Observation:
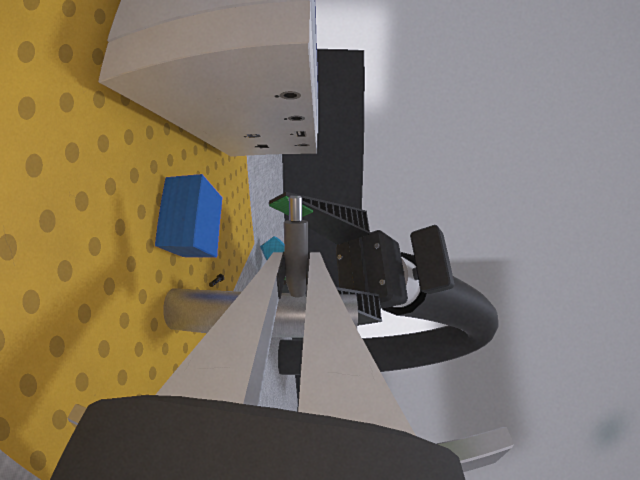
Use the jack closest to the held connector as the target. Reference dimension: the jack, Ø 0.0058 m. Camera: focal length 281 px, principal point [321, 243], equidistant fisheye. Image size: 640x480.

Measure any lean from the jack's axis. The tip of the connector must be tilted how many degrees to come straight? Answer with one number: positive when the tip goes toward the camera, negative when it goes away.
-8°
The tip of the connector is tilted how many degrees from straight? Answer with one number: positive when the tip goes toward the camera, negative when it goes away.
+8°
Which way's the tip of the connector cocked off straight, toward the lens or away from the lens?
Toward
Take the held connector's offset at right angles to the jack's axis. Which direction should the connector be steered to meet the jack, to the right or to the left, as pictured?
It should be steered to the left.
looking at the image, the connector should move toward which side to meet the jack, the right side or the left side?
the left side
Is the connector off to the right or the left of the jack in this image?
The right
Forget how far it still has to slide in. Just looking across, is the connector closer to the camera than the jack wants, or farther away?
farther away
